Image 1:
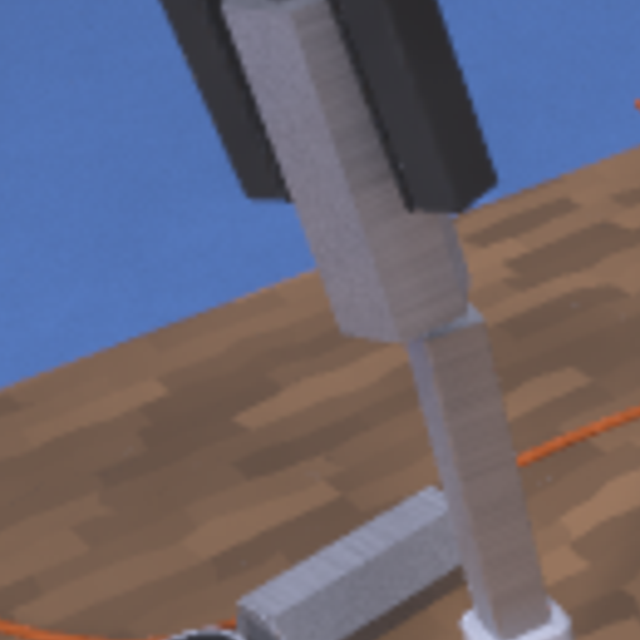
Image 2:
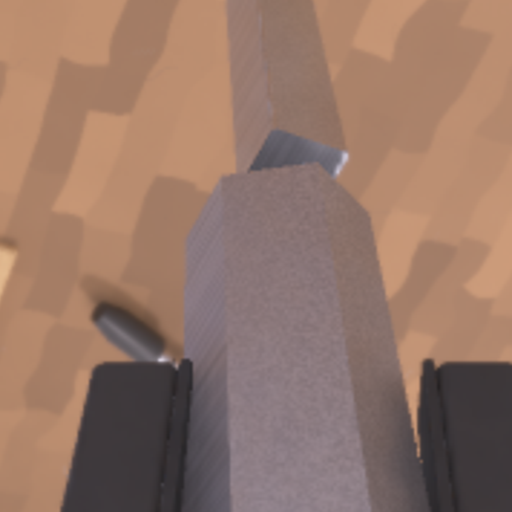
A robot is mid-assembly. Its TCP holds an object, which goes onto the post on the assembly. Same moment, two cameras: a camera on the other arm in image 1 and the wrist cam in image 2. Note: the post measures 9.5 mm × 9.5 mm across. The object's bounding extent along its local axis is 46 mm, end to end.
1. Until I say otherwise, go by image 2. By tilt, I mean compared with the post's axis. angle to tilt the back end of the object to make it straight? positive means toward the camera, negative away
+5°
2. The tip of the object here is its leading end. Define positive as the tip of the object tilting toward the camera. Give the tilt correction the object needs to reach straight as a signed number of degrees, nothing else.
-5
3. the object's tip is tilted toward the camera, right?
yes
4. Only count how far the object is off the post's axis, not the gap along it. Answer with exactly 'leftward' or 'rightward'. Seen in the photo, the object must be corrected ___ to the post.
rightward
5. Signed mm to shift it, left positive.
-2.3 mm
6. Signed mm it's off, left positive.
2.3 mm
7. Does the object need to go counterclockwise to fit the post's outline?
No
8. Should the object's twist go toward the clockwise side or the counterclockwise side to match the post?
clockwise
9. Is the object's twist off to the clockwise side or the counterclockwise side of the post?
counterclockwise
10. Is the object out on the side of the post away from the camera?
Yes
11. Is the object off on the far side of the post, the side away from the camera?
Yes
